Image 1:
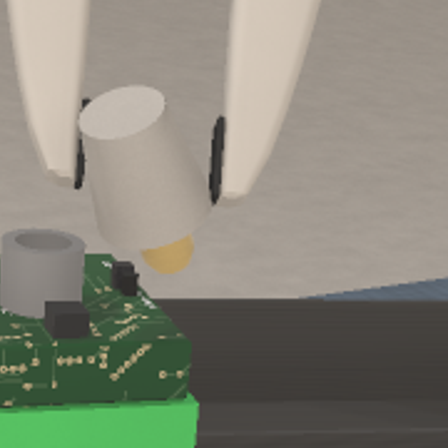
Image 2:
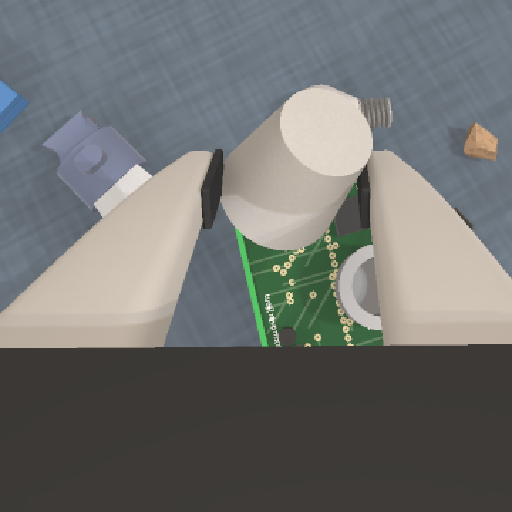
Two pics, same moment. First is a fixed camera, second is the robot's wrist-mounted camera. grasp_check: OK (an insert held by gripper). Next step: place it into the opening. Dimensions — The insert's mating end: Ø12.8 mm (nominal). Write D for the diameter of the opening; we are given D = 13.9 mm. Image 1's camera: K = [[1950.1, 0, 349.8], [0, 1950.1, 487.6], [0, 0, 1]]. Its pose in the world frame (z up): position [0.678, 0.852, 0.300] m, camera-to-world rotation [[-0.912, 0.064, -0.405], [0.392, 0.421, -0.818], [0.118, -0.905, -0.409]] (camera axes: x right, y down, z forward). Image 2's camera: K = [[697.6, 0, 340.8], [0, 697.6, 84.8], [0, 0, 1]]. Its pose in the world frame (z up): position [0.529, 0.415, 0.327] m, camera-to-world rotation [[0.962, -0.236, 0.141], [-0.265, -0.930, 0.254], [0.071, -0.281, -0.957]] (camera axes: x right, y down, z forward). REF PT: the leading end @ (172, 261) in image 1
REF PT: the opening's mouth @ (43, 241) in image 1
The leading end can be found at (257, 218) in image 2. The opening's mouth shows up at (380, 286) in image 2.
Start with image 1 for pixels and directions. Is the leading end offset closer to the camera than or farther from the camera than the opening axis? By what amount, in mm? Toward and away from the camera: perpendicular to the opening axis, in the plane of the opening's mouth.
Closer, 14.4 mm
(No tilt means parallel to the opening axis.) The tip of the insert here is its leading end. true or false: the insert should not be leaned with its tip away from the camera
true
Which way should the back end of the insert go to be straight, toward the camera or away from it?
Away from the camera, by 20°.
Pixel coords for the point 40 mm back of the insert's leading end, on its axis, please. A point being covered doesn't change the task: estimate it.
(125, 124)
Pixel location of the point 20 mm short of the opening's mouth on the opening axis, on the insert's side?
(48, 161)
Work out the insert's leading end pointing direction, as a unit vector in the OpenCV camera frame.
[0.20, 0.69, 0.70]
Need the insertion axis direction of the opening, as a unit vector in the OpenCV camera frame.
[-0.12, 0.90, 0.41]
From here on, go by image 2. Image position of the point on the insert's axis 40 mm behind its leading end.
(321, 138)
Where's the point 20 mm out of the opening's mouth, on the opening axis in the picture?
(392, 285)
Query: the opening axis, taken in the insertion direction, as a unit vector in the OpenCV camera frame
[-0.07, 0.28, 0.96]
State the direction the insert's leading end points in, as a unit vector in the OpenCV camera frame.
[-0.41, 0.54, 0.74]
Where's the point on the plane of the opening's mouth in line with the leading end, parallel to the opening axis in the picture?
(257, 219)
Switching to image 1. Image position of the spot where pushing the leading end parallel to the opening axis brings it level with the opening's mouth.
(171, 270)
